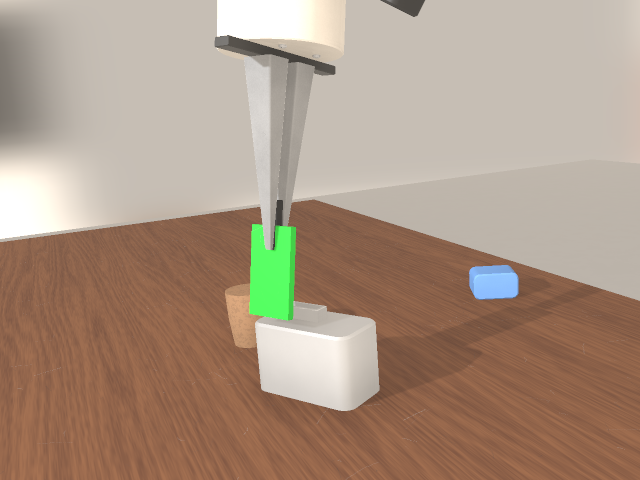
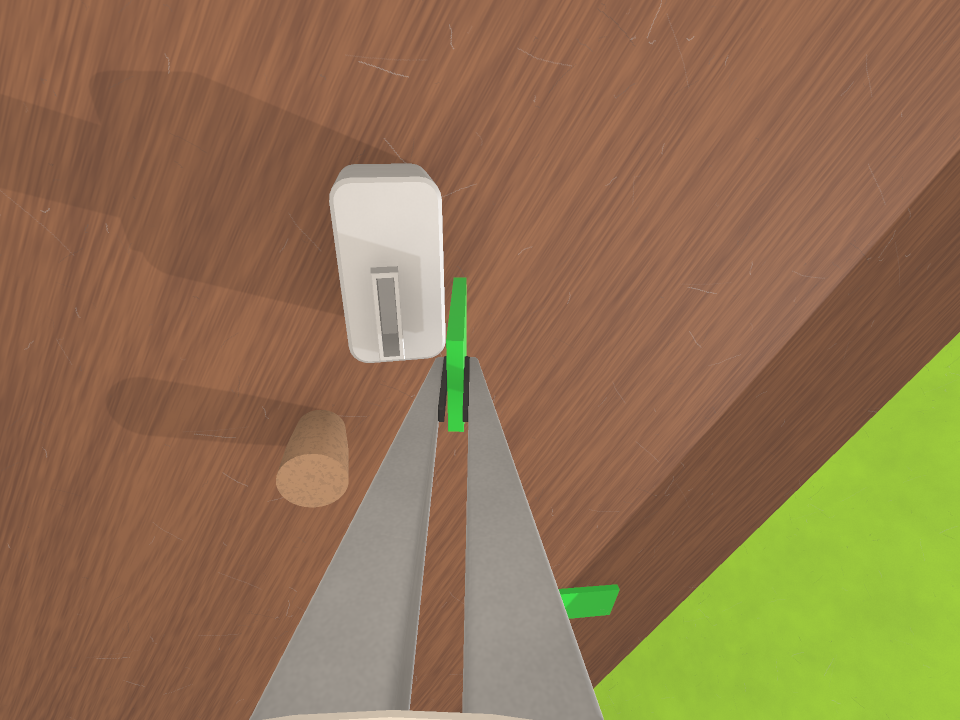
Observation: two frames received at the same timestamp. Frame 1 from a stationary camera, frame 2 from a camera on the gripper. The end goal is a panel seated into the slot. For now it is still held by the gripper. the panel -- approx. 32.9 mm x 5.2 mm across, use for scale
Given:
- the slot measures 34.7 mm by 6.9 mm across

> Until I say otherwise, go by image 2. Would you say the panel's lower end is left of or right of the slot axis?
right
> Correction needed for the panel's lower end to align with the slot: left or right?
left
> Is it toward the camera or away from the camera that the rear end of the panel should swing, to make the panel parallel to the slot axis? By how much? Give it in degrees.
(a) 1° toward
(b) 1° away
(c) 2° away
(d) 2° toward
c
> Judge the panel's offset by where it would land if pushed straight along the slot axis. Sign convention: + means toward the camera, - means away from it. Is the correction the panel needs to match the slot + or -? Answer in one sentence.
The correction is +.
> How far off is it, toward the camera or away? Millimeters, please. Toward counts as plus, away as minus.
-5.4 mm
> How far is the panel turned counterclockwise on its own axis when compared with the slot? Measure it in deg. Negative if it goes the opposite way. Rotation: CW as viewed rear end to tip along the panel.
0
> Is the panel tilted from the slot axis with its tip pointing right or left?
right
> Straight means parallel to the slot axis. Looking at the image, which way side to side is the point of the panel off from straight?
Right
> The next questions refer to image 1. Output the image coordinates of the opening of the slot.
[299, 304]
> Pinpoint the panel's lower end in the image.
[270, 316]
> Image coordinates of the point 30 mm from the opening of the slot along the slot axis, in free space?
[295, 262]
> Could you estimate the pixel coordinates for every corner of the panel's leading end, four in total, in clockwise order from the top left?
[249, 313], [254, 312], [293, 319], [288, 320]
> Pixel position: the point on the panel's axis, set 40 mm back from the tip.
[272, 255]
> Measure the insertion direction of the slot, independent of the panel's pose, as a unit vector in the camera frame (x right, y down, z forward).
[0.07, 0.97, 0.21]
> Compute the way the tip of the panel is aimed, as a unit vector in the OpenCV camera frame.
[-0.03, 1.00, 0.07]
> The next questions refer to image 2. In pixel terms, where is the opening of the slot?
[388, 318]
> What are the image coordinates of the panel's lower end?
[460, 315]
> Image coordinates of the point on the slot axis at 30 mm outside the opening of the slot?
[390, 351]
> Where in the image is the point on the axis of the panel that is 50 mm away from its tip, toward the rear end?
[456, 374]
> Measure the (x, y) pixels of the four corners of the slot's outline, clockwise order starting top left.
[376, 278], [393, 277], [400, 355], [383, 357]
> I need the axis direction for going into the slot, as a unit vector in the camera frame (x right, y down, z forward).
[-0.19, -0.47, 0.86]
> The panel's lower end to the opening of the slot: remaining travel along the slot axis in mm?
0.6 mm
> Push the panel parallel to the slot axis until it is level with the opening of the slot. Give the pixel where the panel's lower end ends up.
[460, 314]
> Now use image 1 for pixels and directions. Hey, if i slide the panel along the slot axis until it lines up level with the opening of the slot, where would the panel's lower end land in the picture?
[270, 317]
